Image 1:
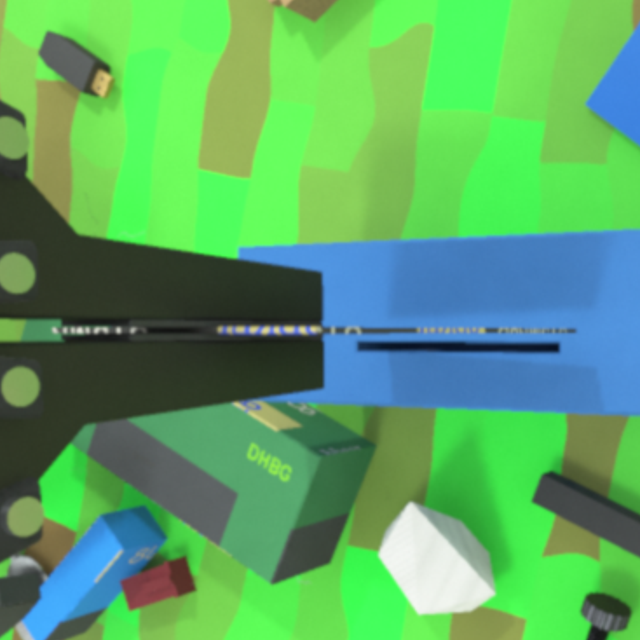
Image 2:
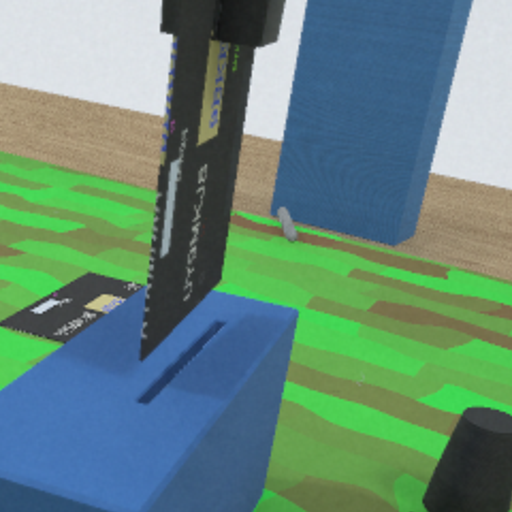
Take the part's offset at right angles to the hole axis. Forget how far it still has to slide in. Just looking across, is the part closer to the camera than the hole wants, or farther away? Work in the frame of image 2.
farther away
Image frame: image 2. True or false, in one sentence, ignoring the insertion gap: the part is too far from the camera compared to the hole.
True, it is too far from the camera.
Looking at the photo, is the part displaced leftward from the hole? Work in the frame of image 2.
Yes
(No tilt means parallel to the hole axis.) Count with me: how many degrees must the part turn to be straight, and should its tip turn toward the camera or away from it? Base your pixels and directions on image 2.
3 degrees, toward the camera.
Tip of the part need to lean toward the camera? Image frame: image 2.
Yes
